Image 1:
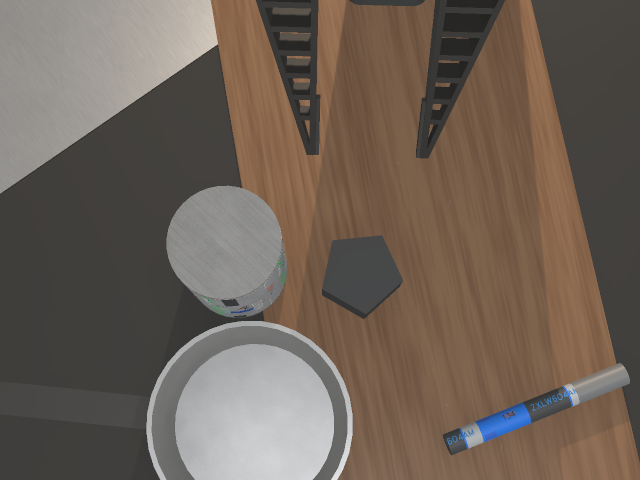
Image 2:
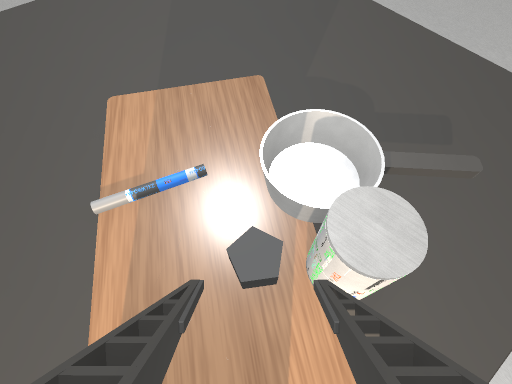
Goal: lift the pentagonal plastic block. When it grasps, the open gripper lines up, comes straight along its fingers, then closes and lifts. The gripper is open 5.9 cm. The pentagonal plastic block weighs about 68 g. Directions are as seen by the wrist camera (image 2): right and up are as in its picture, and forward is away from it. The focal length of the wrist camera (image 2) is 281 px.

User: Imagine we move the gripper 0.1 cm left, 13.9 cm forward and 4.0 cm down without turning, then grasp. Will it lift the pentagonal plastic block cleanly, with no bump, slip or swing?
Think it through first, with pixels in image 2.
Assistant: Open fingertips: (227, 278) and (284, 278)
Their height above the table: 1.1 cm
Way in: clear.
The fingers overlap it by 1.7 cm from their tips.
Width at the pads: 4.0 cm
Once gripped, the pads press on it about 20° from head-on.
Weight: about 68 g
Center of mass: (256, 259)
The pads can hold that.
Answer: Yes.

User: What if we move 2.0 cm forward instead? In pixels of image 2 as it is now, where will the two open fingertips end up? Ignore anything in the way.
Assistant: (210, 273) and (307, 273)

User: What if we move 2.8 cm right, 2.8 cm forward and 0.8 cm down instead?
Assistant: (256, 282) and (348, 282)

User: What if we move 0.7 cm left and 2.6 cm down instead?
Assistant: (190, 331) and (299, 331)

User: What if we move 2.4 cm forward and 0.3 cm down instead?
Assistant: (211, 276) and (305, 276)
